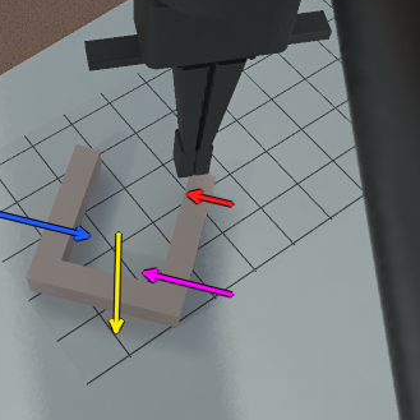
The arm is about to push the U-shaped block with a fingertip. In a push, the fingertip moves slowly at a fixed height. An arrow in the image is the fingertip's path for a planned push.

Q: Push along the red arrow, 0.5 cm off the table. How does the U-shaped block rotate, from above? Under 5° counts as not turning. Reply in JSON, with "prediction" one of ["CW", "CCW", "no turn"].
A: {"prediction": "CCW"}
